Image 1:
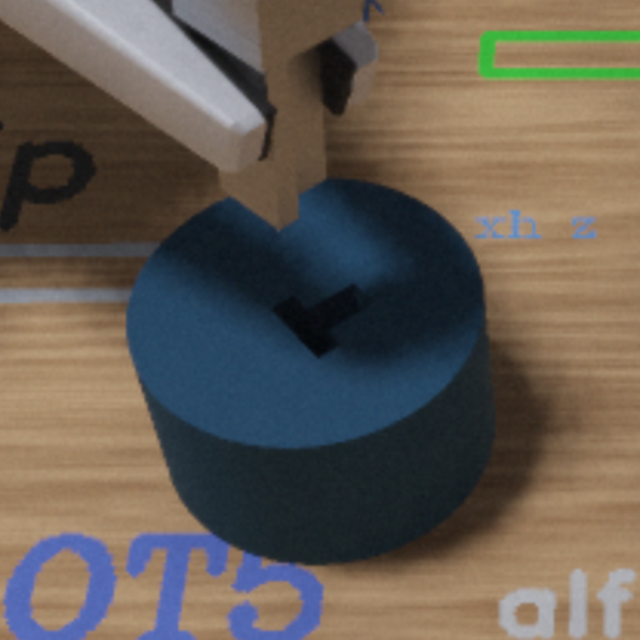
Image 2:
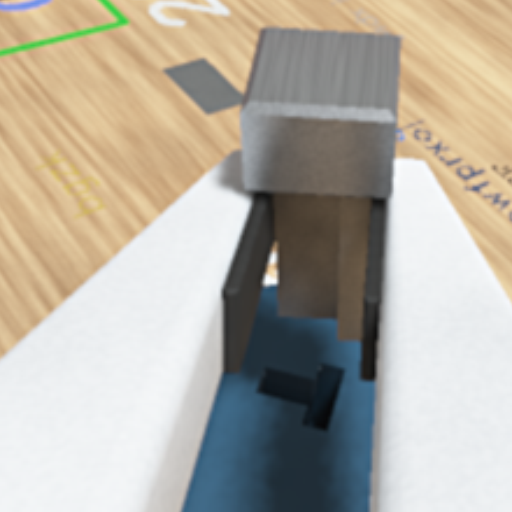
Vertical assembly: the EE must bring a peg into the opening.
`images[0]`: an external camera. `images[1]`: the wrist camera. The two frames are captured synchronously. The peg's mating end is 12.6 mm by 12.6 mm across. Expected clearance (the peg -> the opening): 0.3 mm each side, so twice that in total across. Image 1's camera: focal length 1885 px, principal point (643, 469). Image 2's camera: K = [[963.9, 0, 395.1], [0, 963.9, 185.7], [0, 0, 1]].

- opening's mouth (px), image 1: (329, 313)
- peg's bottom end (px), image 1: (282, 189)
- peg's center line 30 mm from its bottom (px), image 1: (268, 14)
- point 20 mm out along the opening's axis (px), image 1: (312, 223)
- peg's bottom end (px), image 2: (323, 305)
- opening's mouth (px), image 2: (298, 389)
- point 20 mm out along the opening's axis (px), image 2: (312, 309)
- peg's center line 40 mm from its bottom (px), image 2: (325, 79)
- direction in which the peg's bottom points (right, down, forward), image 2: [-0.05, 0.75, 0.66]
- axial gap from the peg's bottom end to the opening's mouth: 25.3 mm
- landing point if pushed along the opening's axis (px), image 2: (304, 409)
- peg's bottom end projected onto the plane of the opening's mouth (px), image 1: (306, 305)

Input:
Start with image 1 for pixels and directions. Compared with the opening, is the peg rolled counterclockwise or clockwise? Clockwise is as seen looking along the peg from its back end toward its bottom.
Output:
counterclockwise

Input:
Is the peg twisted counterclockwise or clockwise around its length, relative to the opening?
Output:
counterclockwise

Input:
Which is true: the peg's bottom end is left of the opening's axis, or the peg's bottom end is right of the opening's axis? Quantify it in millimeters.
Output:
left, 3.2 mm

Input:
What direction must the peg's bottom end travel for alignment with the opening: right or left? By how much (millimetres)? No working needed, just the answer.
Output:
right, 3.2 mm

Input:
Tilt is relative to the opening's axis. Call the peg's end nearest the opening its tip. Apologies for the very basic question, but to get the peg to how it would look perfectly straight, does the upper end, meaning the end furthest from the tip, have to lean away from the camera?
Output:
No

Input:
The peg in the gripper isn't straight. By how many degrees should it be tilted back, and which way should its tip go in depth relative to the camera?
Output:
4°, tip away from the camera

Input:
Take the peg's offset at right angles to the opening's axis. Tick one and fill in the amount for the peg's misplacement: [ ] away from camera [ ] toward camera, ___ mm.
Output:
Away from camera, 2.4 mm

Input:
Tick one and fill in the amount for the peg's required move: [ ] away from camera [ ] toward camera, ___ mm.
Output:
Toward camera, 2.4 mm

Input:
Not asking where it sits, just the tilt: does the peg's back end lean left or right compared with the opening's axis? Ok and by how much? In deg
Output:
right, 5°

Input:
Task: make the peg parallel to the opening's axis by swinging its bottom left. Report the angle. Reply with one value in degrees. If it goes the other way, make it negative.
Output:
-5

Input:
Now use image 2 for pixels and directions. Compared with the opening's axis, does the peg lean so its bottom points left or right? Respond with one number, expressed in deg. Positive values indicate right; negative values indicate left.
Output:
7

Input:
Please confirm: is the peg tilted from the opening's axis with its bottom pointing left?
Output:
no

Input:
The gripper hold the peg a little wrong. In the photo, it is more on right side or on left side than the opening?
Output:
Right side

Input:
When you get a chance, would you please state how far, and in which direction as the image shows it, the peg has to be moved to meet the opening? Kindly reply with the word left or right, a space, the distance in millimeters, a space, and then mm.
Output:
left 1.5 mm
